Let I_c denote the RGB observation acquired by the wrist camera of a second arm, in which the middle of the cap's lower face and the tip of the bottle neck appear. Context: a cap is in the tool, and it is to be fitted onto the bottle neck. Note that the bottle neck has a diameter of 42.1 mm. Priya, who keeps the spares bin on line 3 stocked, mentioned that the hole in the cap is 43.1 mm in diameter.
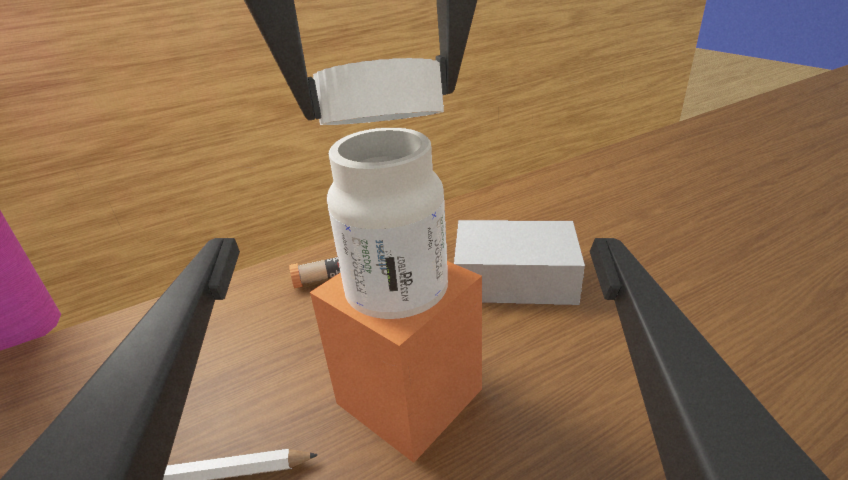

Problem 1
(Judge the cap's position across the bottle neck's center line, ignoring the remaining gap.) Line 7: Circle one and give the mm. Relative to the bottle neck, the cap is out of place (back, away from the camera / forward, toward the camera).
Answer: Forward, toward the camera, 7 mm

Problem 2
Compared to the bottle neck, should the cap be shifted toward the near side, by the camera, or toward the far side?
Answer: Toward the far side, 7 mm.

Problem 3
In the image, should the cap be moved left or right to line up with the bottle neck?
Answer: Left

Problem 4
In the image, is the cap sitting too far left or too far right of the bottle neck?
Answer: Right

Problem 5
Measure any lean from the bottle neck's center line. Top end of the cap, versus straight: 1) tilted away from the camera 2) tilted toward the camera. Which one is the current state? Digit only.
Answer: 1

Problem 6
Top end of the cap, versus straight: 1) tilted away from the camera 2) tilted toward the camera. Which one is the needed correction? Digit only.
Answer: 2

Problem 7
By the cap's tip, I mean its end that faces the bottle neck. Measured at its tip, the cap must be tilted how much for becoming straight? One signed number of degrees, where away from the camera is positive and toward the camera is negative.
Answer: +21°
